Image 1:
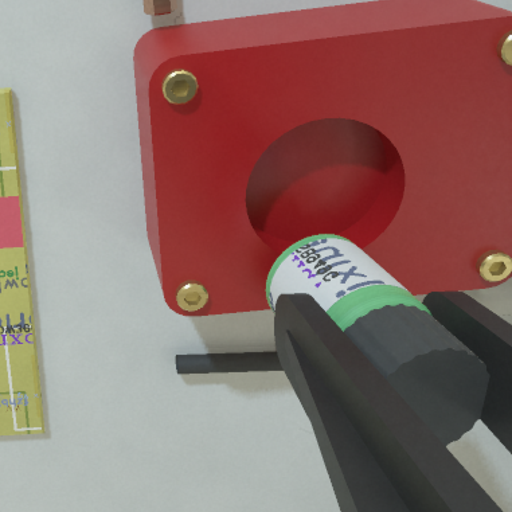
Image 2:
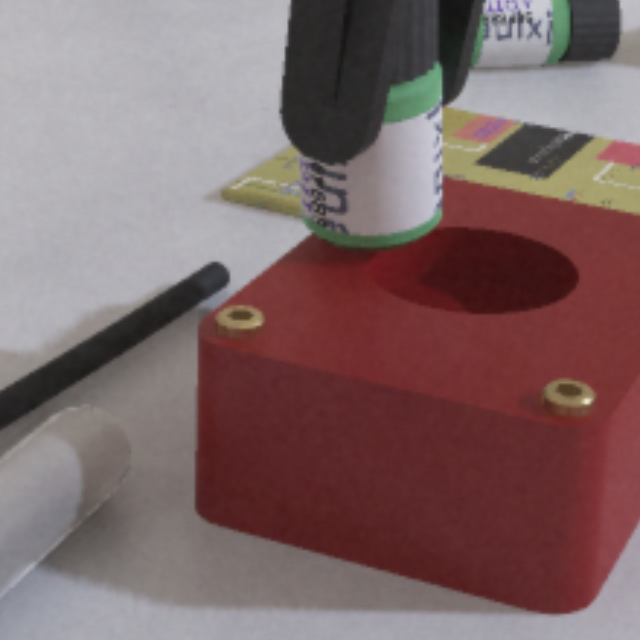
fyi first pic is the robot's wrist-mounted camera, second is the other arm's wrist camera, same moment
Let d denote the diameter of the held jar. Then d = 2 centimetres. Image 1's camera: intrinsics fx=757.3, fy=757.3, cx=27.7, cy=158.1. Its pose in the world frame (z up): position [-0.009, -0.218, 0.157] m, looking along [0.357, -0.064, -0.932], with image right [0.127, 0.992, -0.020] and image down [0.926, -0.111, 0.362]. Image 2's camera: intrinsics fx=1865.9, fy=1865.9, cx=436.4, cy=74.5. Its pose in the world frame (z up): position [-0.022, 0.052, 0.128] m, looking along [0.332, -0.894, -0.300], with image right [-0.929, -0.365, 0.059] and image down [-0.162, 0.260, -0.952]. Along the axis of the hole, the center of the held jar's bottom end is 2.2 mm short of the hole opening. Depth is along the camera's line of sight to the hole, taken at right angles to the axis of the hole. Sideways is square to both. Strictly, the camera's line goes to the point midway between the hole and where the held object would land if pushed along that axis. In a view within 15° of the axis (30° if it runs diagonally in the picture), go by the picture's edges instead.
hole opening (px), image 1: (324, 192)
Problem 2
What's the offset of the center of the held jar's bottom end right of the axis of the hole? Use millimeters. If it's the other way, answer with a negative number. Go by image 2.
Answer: -14.3
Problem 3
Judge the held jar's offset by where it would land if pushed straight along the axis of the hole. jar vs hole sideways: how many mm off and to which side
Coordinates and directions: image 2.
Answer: 14.3 mm, left
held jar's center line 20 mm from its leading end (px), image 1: (366, 334)
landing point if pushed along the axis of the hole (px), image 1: (307, 270)
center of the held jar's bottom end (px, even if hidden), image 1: (311, 276)
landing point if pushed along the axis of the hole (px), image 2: (371, 237)
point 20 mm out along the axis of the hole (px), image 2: (481, 131)
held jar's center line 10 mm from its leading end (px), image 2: (370, 161)
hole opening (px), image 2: (471, 268)
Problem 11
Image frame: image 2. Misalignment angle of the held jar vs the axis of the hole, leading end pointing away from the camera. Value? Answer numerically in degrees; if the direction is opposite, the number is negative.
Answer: +7.4
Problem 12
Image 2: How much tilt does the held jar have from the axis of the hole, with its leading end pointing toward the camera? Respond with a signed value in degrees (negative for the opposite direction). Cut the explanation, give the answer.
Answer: -7.4
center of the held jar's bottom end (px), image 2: (372, 223)
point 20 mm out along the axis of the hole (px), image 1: (366, 241)
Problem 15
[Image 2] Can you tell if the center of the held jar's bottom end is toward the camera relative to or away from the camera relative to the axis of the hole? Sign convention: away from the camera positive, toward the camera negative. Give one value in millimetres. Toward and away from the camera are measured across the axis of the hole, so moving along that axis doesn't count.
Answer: +8.7
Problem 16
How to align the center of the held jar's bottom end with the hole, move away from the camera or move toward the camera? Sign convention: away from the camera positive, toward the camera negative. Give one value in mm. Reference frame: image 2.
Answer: -8.7
